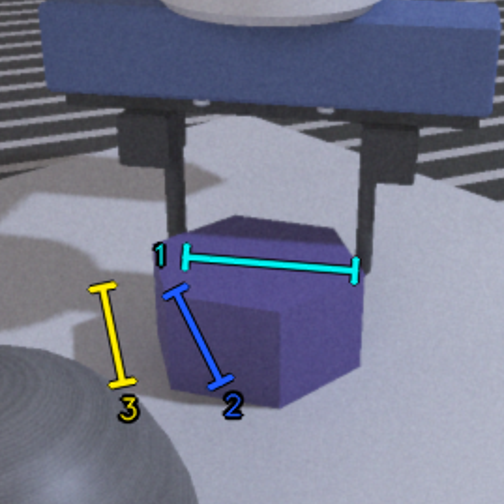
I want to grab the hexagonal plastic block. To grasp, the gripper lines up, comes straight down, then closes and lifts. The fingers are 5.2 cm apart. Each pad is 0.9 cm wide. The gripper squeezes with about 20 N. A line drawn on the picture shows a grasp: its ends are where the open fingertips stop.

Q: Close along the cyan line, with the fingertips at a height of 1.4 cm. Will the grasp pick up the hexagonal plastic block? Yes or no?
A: No
